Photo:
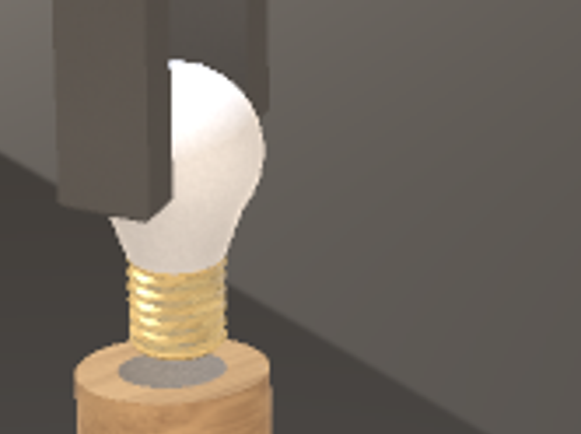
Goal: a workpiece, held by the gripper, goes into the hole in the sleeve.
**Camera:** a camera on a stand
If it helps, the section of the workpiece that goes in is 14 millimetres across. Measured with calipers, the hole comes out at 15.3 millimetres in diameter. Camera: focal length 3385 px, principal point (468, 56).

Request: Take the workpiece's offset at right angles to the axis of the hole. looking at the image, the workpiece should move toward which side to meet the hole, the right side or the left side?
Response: the left side
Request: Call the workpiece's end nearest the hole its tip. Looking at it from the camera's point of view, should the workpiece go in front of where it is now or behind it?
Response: front
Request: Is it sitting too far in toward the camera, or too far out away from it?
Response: Too far out away from it
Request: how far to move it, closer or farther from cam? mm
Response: closer, 4.5 mm
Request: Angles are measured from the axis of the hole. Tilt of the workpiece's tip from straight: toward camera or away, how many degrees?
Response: Away, 8°
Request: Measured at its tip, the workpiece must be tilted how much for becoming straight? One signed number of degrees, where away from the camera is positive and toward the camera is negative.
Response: -8°
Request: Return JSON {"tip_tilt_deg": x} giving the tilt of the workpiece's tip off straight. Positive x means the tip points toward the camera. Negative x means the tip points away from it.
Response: {"tip_tilt_deg": -8}
